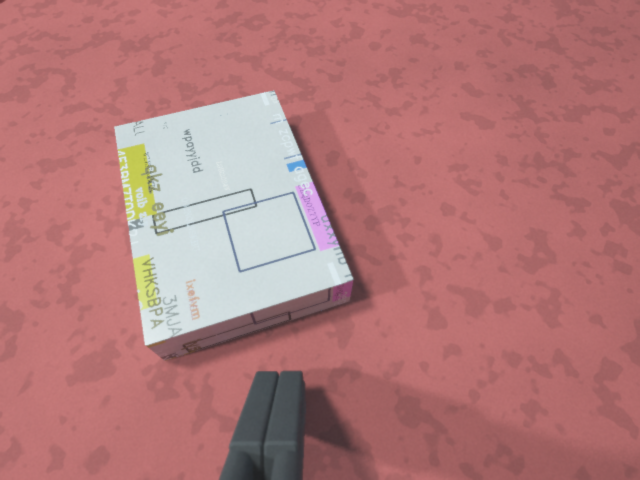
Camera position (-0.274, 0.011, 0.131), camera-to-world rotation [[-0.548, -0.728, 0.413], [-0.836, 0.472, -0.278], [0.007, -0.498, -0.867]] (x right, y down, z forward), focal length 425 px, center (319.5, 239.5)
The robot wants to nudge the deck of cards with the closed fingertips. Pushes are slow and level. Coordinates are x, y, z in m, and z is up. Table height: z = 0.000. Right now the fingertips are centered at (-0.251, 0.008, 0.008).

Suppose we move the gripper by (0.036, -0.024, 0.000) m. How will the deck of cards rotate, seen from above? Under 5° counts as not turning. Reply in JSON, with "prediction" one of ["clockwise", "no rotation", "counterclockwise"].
{"prediction": "counterclockwise"}

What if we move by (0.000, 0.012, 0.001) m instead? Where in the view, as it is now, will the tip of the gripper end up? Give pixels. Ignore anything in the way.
(239, 424)

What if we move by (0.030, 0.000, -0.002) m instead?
(230, 312)

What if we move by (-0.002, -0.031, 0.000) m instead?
(374, 342)

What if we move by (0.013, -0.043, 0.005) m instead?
(378, 275)
